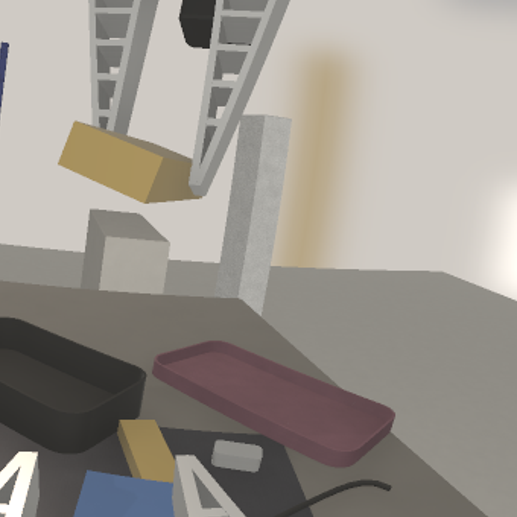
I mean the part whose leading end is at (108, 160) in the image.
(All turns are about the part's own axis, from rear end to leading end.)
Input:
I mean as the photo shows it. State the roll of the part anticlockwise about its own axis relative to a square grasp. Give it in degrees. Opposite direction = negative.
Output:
-16
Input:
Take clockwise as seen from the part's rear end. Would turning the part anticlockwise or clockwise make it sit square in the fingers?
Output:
Clockwise
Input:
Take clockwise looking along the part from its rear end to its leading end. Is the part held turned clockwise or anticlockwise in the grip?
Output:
Anticlockwise
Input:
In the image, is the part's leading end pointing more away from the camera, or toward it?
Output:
Toward
